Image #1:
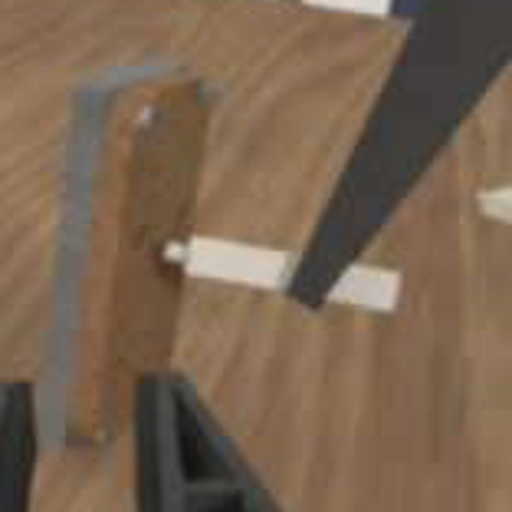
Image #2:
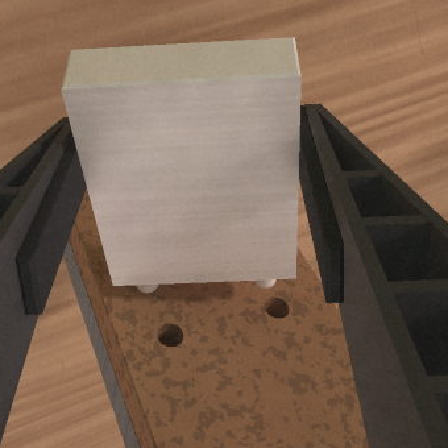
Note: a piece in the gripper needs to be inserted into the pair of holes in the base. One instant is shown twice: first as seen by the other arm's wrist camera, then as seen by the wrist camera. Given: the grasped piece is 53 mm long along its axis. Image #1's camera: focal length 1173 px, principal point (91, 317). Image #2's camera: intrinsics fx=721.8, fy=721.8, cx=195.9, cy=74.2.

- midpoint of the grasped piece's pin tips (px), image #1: (171, 252)
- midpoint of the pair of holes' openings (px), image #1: (161, 225)
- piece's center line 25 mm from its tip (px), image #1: (273, 271)
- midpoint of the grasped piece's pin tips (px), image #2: (206, 282)
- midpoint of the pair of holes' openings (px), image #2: (225, 320)
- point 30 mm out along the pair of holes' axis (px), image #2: (259, 200)
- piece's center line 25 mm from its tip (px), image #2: (196, 194)
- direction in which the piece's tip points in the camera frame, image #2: [0.08, 0.76, 0.65]
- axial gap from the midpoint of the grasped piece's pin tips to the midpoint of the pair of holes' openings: 3.0 mm
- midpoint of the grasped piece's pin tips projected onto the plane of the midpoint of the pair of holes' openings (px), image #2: (203, 293)
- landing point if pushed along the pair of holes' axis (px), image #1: (160, 249)
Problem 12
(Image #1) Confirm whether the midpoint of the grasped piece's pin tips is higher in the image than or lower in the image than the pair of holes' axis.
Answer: lower
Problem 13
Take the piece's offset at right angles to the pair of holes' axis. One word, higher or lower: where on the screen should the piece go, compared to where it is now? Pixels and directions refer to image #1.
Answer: higher
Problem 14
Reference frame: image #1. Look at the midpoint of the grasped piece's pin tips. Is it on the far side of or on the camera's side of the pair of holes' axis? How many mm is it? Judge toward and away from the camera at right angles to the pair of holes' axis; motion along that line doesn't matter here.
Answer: 3.8 mm to the far side
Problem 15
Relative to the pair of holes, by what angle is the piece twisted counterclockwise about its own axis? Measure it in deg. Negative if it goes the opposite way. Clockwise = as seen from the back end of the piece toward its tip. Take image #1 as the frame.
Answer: -22.5
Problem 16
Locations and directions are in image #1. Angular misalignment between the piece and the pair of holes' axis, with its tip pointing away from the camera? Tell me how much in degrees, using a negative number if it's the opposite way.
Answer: -13.6
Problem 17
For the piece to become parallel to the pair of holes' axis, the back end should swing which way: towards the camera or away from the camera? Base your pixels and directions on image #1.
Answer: towards
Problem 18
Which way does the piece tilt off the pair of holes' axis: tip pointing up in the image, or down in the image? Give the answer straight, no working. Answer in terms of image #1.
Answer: down
